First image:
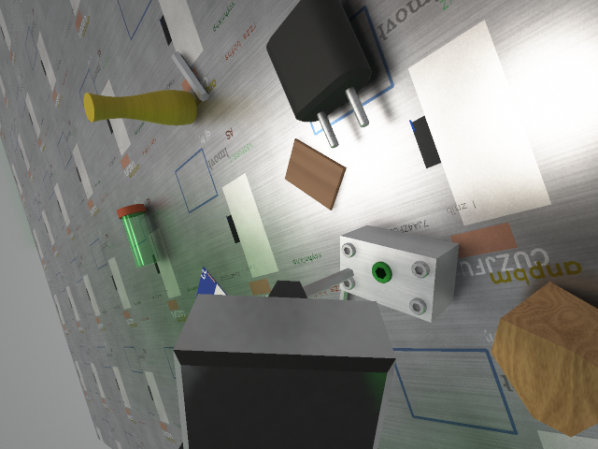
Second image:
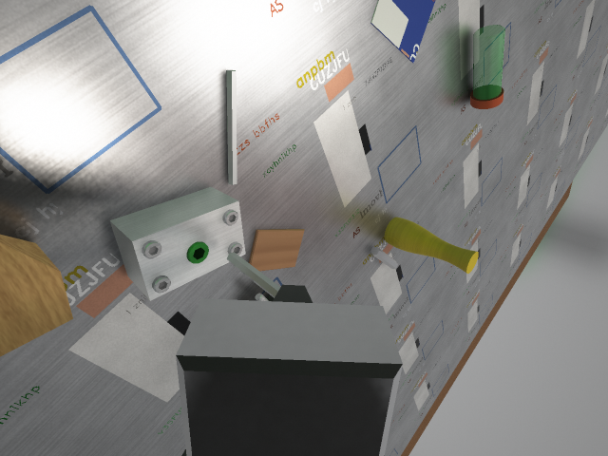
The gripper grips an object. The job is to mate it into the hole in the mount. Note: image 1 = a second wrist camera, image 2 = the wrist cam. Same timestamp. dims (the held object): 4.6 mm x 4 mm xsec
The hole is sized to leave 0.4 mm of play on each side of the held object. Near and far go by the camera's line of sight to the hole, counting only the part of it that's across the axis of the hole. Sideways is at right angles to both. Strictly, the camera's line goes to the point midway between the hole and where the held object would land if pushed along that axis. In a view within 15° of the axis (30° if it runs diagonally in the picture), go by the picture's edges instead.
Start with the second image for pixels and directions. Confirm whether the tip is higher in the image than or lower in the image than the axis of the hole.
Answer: Higher

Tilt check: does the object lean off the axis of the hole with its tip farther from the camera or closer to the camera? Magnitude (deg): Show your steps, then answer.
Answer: Tip at x=231, y=256
20 mm back along its center line: x=262, y=280
If it were straight, that would be at x=262, y=278
The difference has a component of 1.6 px farther from the camera
At about 1.79 px/mm, that's 1.6 / 1.79 = 0.9 mm
Its rear end leans asin(0.9 / 20) = 3° that way, so its tip points closer to the camera
=> Closer, 3 deg

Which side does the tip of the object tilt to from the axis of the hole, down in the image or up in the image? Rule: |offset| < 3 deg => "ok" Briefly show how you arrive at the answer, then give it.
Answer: Tip at x=231, y=256
20 mm back along its center line: x=262, y=280
If it were straight, that would be at x=262, y=278
The difference has a component of 2.0 px down in the image
At about 2.77 px/mm, that's 2.0 / 2.77 = 0.7 mm
Its rear end leans asin(0.7 / 20) = 2° that way, so its tip points up in the image
=> ok

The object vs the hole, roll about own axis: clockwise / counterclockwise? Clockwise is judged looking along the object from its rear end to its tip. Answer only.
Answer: Clockwise

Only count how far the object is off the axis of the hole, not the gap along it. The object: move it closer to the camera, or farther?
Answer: Closer

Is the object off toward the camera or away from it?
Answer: away

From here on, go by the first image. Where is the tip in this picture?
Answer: x=350, y=273

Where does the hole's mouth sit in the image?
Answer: x=380, y=273

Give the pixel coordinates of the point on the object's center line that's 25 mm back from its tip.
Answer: x=310, y=290

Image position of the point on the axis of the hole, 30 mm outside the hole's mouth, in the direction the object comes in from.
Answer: x=336, y=298

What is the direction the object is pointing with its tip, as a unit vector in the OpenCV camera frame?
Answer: [0.69, -0.16, 0.71]

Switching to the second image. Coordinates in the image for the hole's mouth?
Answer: x=199, y=253

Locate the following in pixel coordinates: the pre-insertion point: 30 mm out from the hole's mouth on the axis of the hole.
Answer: x=242, y=286

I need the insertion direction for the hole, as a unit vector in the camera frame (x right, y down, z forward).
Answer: [-0.69, -0.34, 0.64]

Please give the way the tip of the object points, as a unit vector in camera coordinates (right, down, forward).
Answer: [-0.69, -0.39, 0.61]

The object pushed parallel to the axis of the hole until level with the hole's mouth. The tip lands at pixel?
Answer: x=217, y=247

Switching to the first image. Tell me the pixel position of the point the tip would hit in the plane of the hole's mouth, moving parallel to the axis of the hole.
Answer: x=363, y=265

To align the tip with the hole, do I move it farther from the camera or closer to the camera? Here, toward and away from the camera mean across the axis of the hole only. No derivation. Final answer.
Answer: Closer

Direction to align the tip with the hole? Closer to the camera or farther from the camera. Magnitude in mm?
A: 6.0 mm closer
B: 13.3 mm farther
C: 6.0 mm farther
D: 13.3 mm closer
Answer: A

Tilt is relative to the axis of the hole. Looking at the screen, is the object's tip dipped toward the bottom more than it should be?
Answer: Yes

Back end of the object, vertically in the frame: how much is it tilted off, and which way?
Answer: 2°, up
